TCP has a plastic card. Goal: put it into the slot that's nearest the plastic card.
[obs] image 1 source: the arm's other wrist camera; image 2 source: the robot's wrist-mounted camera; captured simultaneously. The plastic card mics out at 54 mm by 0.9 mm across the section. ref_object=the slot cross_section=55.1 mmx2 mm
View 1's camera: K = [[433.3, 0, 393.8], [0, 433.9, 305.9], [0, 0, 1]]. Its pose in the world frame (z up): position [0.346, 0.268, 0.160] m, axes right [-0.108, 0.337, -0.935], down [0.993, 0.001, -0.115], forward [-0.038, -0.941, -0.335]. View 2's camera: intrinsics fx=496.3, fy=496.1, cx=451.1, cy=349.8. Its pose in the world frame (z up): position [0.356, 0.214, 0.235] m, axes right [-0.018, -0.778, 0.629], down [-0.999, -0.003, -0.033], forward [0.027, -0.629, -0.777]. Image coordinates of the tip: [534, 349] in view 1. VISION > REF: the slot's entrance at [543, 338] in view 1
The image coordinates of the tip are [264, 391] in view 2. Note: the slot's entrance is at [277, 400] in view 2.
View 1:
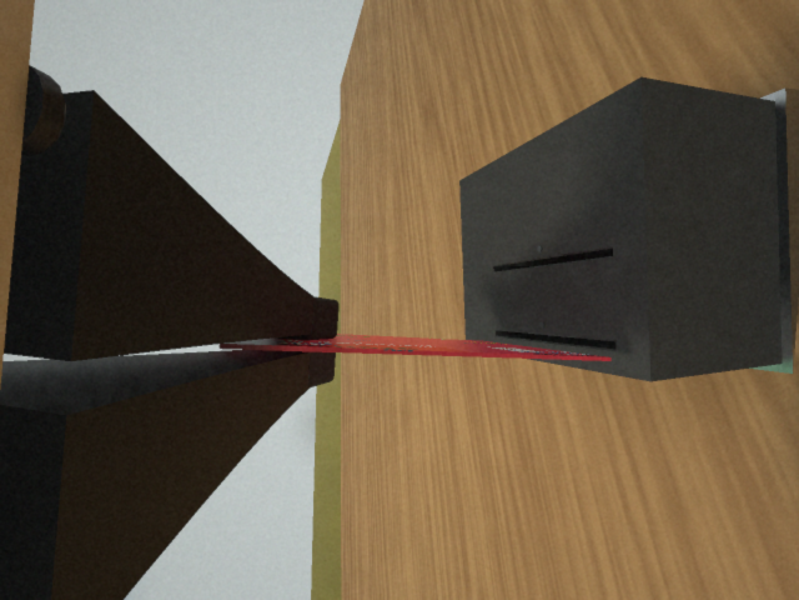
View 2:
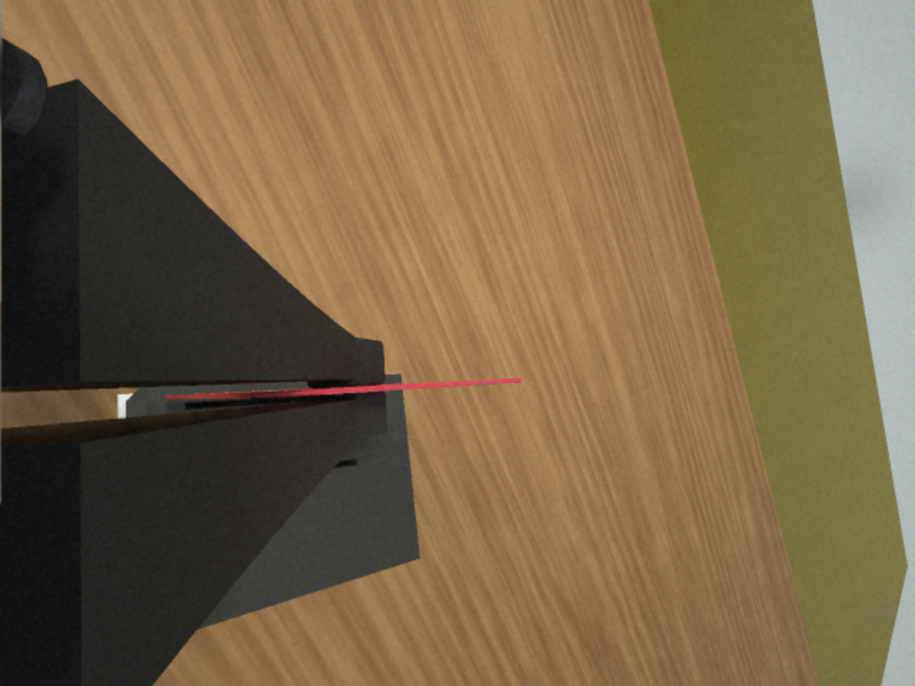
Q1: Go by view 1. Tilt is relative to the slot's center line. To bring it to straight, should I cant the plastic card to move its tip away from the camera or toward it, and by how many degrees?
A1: Tip toward the camera, 2.8°

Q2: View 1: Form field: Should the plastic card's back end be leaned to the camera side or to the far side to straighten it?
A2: The back end should be leaned 2.8° to the far side.

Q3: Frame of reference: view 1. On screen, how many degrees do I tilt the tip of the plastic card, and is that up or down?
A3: 6.1°, up

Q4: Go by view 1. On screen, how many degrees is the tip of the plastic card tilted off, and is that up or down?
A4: 6.1°, down

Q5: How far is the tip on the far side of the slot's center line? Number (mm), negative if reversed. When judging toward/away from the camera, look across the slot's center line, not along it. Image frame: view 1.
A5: -6.5

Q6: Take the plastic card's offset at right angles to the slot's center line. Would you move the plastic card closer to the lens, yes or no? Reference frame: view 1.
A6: No
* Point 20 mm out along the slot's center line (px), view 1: [488, 342]
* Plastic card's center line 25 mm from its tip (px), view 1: [460, 345]
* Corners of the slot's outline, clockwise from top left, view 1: [495, 330], [613, 341], [613, 349], [495, 335]
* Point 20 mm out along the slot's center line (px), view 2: [300, 393]
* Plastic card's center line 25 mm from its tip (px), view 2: [291, 390]
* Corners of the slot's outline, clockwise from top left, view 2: [186, 402], [350, 393], [350, 398], [186, 409]
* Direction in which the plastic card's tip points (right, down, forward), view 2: [-0.60, 0.08, 0.80]
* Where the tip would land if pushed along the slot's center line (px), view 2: [255, 395]
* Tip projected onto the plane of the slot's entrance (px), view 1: [558, 346]

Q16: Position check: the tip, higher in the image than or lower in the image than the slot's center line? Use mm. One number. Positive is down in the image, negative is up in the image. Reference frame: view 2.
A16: -3.9
